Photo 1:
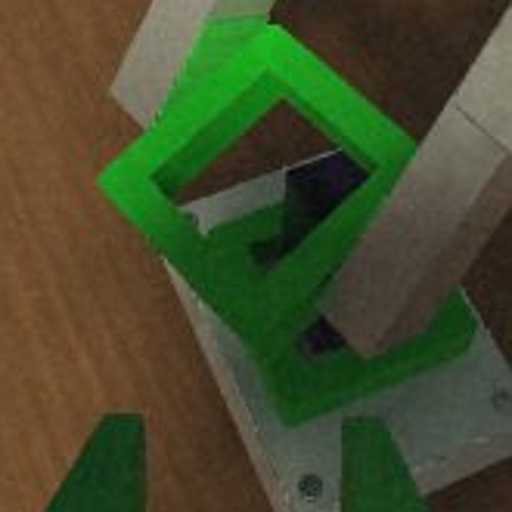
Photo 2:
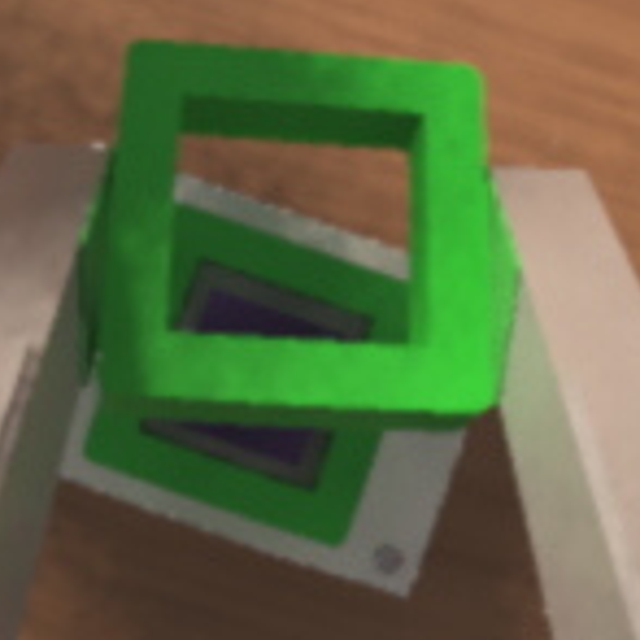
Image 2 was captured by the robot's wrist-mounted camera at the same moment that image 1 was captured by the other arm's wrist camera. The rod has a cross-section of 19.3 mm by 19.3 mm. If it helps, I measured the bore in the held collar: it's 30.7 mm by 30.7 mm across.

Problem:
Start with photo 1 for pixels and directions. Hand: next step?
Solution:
Swing the held collar's tail end 14 degrees right and 8 degrees away from the camera, pivoting on its leading end. Twist it 17 degrees clockwise, as seen from its tail end. Move the held collar 14.1 mm right and 9.3 mm away from the camera. Then guide it straight on.
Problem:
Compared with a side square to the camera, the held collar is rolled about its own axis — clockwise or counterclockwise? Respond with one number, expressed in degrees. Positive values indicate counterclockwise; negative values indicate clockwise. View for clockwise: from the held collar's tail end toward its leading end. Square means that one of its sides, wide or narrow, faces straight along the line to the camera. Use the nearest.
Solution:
15
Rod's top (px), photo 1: [350, 192]
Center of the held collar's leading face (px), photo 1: [276, 198]
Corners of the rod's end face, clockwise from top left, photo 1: [286, 171], [372, 139], [416, 215], [327, 249]
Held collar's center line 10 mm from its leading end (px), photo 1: [264, 176]
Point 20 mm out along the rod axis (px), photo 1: [358, 137]
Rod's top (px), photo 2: [254, 377]
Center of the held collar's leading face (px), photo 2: [291, 251]
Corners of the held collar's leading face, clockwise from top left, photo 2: [127, 80], [461, 106], [469, 434], [97, 414]
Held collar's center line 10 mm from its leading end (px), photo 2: [300, 223]
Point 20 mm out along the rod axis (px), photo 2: [253, 379]
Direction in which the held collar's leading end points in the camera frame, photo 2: [-0.13, 0.45, 0.89]
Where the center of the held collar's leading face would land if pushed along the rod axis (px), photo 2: [289, 258]
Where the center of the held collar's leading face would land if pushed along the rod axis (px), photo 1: [275, 226]
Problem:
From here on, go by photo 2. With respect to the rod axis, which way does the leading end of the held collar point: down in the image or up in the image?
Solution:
Down
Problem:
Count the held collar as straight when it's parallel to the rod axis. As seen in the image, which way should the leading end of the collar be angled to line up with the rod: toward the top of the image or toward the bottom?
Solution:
top
